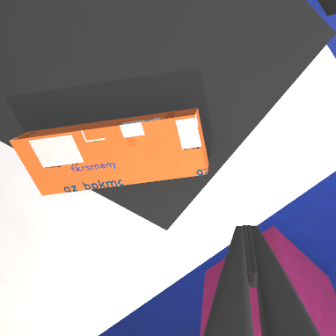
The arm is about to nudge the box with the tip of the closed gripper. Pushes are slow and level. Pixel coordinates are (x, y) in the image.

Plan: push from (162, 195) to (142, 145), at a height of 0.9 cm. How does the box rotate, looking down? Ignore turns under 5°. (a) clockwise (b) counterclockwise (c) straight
b

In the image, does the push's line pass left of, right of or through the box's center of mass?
Right of it

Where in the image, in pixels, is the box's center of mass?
(117, 153)

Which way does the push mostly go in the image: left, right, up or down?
up
